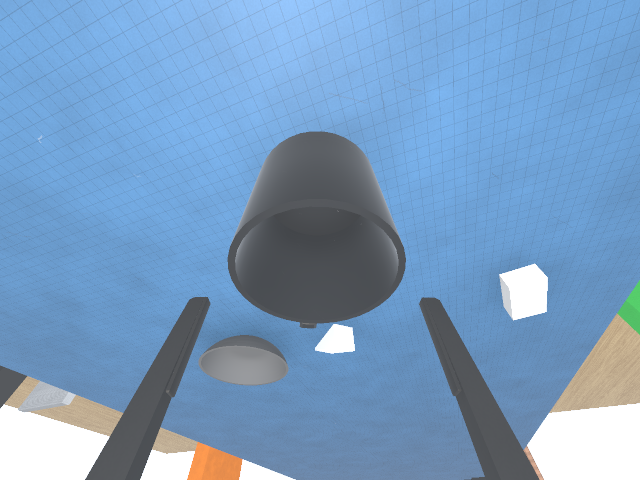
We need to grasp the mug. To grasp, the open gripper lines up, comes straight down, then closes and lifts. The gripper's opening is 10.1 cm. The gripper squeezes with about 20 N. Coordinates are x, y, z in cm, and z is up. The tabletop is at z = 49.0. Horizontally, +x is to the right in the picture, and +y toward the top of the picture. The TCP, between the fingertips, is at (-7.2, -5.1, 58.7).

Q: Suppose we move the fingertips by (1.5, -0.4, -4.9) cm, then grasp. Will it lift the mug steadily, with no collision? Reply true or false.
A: false

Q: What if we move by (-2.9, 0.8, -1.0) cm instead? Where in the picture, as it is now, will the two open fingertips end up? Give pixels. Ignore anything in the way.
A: (151, 273) and (359, 274)

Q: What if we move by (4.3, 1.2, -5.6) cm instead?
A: (302, 213) and (465, 214)

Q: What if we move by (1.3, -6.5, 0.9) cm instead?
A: (255, 377) and (419, 377)

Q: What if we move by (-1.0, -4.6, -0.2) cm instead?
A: (215, 344) and (383, 344)
